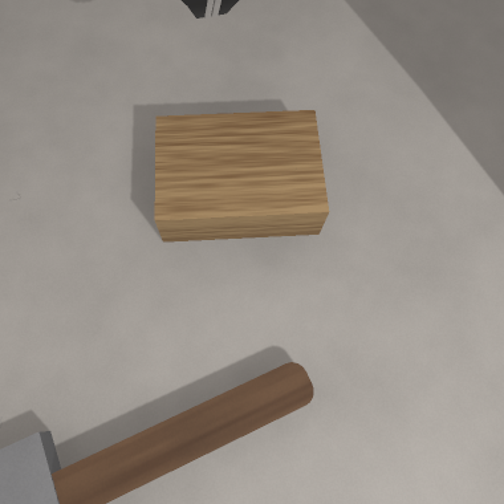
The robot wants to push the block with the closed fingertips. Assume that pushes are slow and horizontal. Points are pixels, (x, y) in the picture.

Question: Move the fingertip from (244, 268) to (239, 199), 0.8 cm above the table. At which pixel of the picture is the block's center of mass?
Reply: (238, 176)

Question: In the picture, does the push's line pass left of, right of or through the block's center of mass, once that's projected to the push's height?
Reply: Through it

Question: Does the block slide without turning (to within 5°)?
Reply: Yes.
